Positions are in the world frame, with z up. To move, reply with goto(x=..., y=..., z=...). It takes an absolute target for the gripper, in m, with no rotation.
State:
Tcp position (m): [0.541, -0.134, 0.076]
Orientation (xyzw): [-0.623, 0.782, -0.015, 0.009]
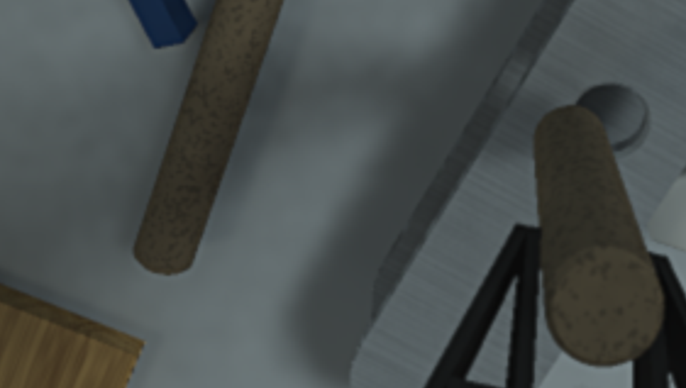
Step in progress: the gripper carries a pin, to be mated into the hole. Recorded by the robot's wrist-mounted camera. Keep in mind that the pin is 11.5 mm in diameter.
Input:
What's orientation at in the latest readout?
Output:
[-0.623, 0.782, -0.015, 0.009]
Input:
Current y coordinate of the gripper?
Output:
-0.134 m
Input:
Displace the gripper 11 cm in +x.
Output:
goto(x=0.651, y=-0.134, z=0.076)
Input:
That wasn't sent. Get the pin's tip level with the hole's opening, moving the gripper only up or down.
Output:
goto(x=0.541, y=-0.134, z=0.065)
